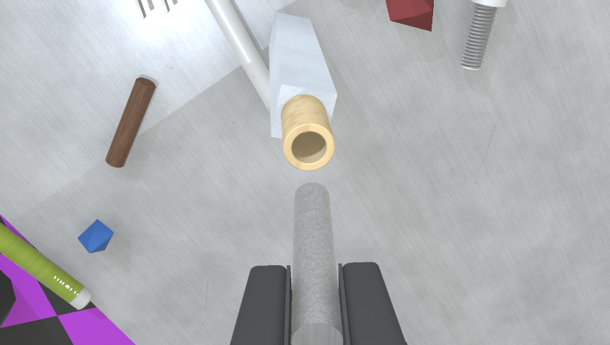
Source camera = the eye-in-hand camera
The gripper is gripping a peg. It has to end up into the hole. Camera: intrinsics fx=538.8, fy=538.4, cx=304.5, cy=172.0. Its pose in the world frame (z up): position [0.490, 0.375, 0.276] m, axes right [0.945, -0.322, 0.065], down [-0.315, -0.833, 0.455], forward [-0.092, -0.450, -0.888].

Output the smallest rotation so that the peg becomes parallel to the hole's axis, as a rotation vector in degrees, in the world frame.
[1, 3, 0]

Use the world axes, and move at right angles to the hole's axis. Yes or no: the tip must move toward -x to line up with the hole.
no

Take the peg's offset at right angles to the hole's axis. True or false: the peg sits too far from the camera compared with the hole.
True

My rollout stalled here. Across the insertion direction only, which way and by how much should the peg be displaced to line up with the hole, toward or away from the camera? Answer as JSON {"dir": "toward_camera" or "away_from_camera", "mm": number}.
{"dir": "toward_camera", "mm": 5.1}

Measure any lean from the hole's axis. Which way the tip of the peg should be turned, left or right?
It should be turned to the left.

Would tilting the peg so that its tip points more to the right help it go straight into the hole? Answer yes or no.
no

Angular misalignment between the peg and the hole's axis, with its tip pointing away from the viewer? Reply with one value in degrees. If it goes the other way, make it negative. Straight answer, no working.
0

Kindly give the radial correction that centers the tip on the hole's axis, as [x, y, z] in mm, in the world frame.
[2.4, 4.7, 0.0]
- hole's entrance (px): (309, 148)
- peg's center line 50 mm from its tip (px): (316, 332)
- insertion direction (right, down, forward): [-0.07, -0.45, 0.89]
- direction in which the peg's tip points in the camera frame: [-0.01, -0.46, 0.89]
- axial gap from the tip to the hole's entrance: 20.9 mm
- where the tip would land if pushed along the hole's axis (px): (306, 163)
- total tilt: 3°
